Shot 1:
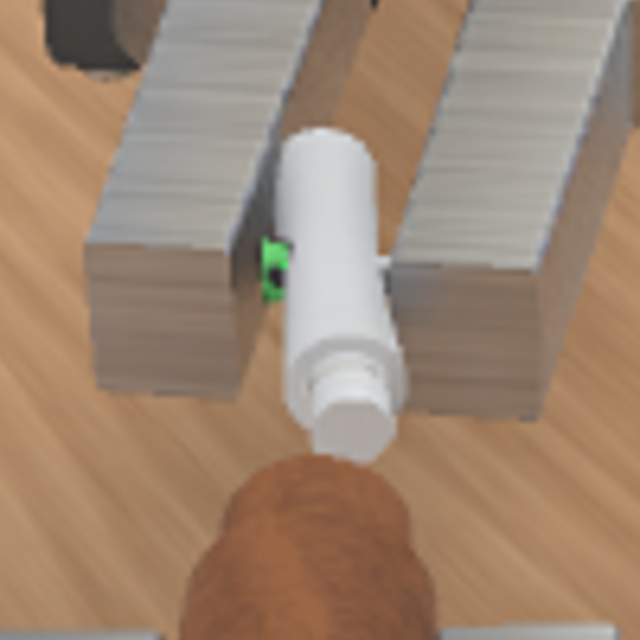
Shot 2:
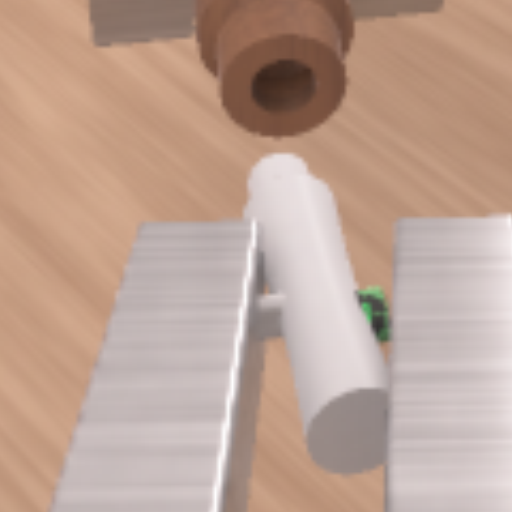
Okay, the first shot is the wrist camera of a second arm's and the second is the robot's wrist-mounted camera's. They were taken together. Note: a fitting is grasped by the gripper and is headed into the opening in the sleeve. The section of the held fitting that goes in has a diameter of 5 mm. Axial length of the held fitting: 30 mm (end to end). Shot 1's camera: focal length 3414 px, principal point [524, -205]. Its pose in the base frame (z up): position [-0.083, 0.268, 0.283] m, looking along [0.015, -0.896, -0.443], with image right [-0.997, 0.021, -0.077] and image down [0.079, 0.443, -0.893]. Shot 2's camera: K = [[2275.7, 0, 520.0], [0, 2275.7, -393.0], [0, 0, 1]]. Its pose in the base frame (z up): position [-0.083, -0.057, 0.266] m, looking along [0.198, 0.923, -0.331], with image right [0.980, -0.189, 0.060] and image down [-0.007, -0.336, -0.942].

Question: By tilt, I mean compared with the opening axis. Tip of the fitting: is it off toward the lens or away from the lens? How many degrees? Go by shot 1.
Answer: Away from the lens, 3°
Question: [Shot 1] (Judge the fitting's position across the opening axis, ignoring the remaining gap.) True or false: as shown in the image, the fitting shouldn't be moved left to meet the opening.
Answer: False
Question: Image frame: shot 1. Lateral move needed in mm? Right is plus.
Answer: -1.6 mm
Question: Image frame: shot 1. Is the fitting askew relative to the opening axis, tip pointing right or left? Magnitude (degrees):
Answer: Right, 6°
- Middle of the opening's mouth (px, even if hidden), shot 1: [317, 539]
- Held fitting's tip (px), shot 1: [351, 432]
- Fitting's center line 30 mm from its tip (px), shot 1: [320, 178]
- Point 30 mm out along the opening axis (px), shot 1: [337, 281]
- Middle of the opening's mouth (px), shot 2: [283, 86]
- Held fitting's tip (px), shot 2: [277, 178]
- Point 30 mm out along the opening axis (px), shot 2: [320, 334]
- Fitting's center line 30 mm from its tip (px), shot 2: [358, 430]
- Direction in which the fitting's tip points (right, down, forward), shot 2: [-0.28, -0.37, 0.89]
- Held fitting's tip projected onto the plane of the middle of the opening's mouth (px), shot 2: [265, 90]
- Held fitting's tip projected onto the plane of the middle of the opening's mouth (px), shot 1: [344, 541]
